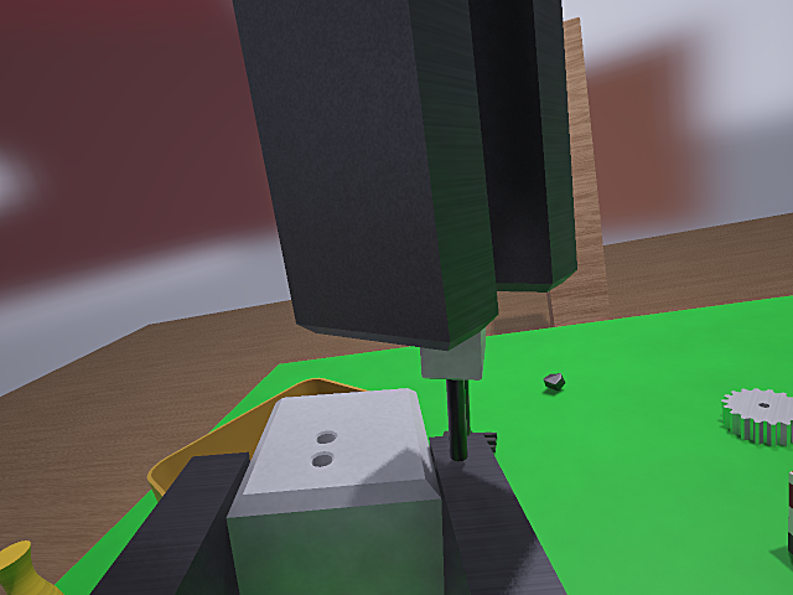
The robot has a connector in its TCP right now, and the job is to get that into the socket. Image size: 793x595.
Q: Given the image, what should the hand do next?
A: Twist the connector 17 degrees anticlockwise, as seen from its rear end. Move the connector 17.2 mm to the left and 6.9 mm further from the camera. Then guide it straight in.
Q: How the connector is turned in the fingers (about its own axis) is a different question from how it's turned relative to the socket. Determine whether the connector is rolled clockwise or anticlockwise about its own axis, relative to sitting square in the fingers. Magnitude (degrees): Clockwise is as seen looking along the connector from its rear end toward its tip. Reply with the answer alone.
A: anticlockwise, 28 degrees
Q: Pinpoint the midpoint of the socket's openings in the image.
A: [323, 447]
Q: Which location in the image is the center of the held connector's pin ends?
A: [460, 443]
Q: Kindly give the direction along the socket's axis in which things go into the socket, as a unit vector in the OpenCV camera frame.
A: [0.05, 0.97, 0.25]
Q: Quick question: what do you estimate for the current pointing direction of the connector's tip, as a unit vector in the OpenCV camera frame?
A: [0.07, 0.97, 0.22]
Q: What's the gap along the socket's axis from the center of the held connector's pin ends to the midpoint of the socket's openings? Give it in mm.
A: 3.5 mm
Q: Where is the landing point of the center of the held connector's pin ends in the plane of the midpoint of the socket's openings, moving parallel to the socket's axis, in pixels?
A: [461, 469]
